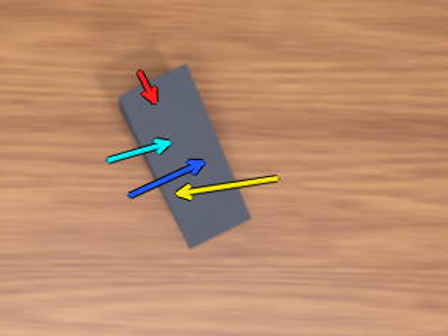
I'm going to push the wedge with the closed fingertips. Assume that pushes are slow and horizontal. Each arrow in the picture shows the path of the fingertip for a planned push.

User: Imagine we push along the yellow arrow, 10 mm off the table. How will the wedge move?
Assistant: It slides, and turns clockwise by about 40° (seen from above).
